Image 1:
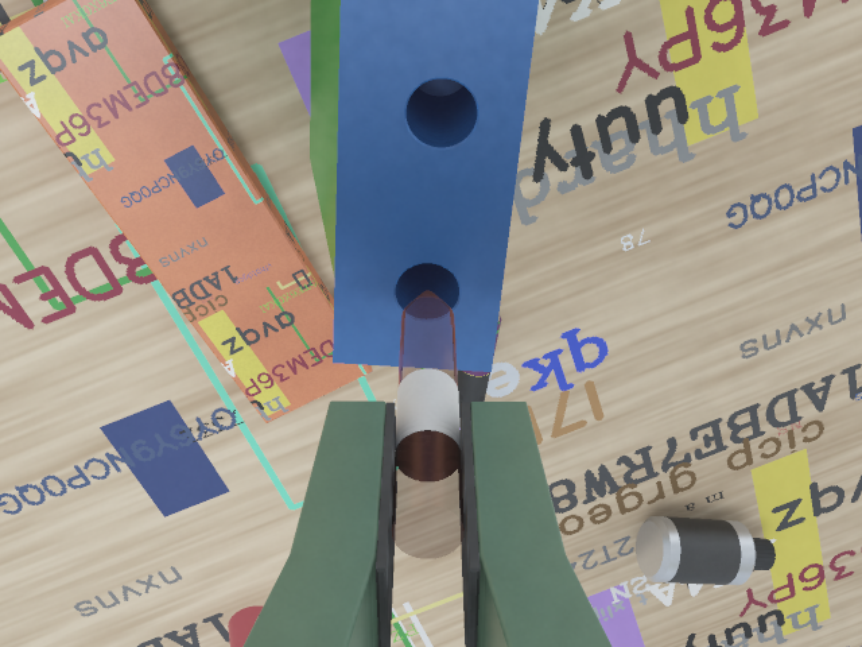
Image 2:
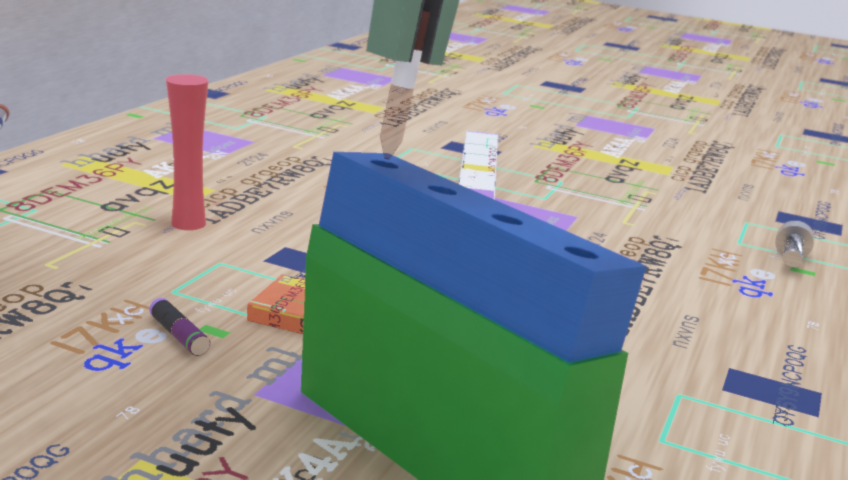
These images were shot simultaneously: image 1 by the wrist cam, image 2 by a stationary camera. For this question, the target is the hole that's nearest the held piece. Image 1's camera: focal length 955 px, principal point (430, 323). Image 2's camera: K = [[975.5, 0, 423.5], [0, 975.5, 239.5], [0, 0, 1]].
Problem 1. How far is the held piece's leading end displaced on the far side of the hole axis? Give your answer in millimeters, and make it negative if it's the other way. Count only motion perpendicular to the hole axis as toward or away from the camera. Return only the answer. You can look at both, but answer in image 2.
-0.5
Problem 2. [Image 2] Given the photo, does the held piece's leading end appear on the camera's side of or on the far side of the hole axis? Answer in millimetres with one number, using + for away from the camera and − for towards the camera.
-0.5
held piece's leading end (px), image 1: (427, 296)
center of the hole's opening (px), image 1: (427, 292)
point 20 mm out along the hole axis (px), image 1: (427, 353)
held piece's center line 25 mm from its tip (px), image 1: (427, 376)
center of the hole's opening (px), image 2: (384, 163)
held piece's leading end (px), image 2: (386, 158)
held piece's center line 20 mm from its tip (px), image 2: (397, 109)
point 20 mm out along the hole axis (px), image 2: (395, 115)
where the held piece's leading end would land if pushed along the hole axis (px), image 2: (385, 164)
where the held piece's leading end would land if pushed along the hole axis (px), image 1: (427, 289)
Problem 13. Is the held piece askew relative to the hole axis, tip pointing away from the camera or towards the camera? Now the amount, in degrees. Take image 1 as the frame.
0°
